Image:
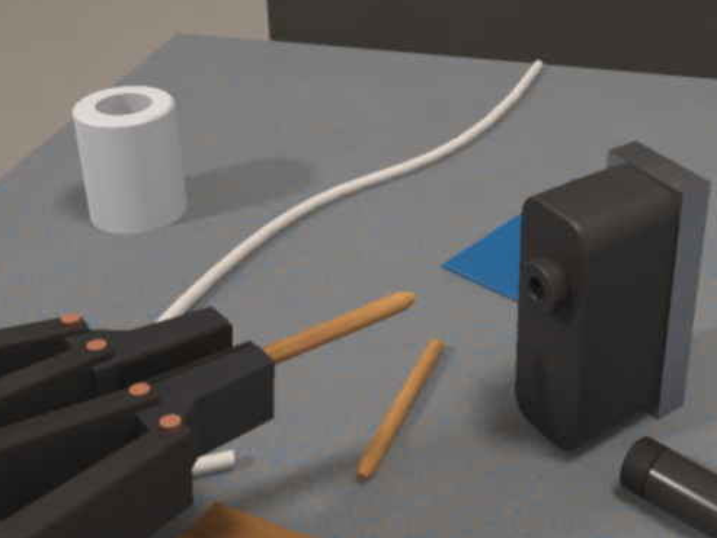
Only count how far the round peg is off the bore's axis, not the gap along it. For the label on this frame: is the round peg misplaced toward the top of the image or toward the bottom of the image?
Top
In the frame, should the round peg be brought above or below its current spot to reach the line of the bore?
Below
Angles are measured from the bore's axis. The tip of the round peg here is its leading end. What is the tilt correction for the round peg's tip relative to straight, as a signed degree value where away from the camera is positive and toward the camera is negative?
+10°
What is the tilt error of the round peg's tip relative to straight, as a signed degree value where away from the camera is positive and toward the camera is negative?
-10°
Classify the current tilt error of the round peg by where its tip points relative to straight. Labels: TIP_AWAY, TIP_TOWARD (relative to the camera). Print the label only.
TIP_TOWARD
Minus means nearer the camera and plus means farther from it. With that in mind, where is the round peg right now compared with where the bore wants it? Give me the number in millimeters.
+11 mm
